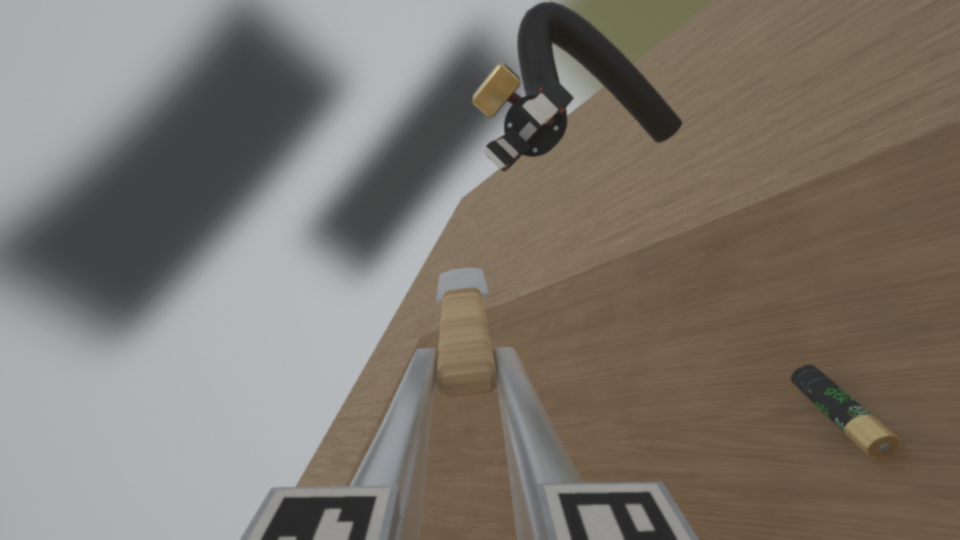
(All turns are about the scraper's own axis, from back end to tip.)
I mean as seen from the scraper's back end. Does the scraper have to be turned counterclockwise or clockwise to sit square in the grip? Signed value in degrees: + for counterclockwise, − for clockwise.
-6
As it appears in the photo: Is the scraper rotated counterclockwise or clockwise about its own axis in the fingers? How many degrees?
counterclockwise, 6 degrees
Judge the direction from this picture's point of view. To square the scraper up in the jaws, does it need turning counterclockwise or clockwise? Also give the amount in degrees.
clockwise, 6 degrees
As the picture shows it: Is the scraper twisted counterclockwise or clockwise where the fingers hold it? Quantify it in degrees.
counterclockwise, 6 degrees
